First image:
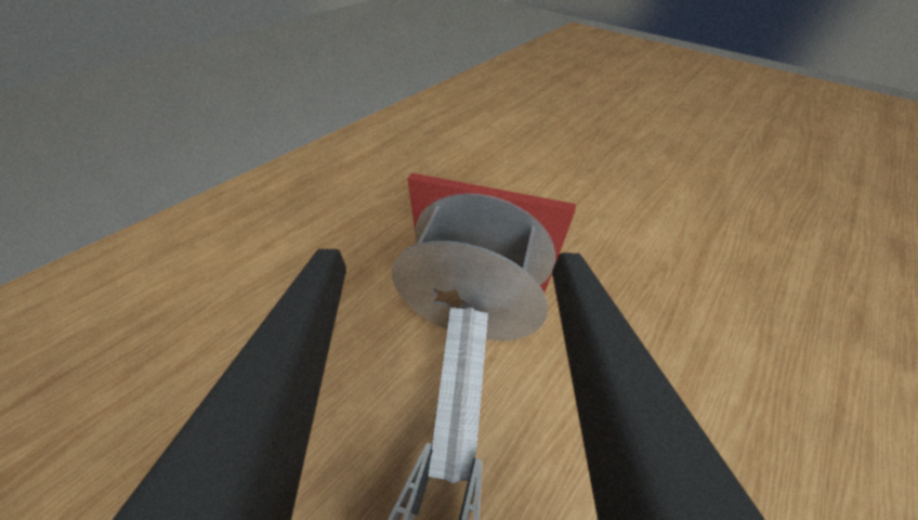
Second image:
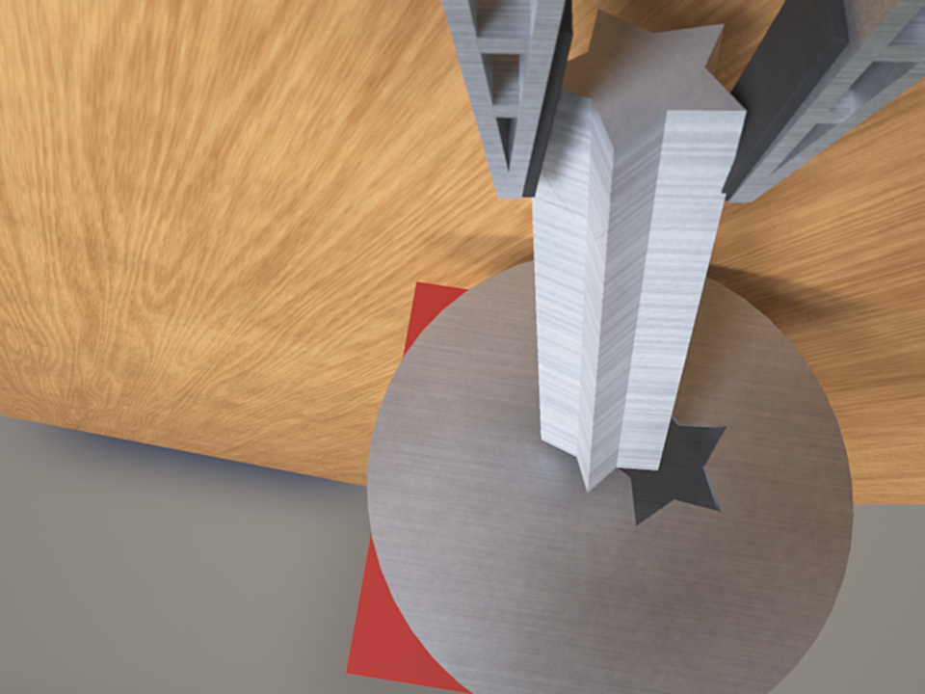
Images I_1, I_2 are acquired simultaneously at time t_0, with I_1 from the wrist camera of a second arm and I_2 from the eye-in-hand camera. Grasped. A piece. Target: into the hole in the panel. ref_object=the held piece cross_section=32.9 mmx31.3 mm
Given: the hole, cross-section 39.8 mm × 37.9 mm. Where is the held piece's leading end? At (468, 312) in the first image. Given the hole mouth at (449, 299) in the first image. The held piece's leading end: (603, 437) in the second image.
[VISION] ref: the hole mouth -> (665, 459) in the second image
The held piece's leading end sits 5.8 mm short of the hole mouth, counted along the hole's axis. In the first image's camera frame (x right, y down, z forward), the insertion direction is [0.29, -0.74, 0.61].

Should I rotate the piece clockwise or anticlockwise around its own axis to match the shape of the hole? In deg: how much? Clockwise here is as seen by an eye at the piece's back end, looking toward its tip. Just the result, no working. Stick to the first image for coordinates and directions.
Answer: Clockwise, 8 degrees
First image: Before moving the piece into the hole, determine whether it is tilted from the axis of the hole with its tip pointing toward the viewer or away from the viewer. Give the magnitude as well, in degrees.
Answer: Toward, 15 degrees
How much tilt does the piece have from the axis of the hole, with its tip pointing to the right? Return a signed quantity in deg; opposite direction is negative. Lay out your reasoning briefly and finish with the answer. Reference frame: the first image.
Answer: Tip at (468, 312)
50 mm back along its center line: (462, 371)
If it were straight, that would be at (451, 365)
The difference has a component of 12.9 px to the right
At about 1.25 px/mm, that's 12.9 / 1.25 = 10.3 mm
Its back end leans asin(10.3 / 50) = 12° that way, so its tip points to the left
So: -12
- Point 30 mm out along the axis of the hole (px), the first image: (438, 328)
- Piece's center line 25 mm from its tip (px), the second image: (607, 393)
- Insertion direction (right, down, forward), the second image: [-0.02, 0.26, 0.96]
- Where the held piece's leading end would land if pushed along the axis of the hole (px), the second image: (599, 440)
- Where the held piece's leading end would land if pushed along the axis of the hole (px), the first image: (470, 306)
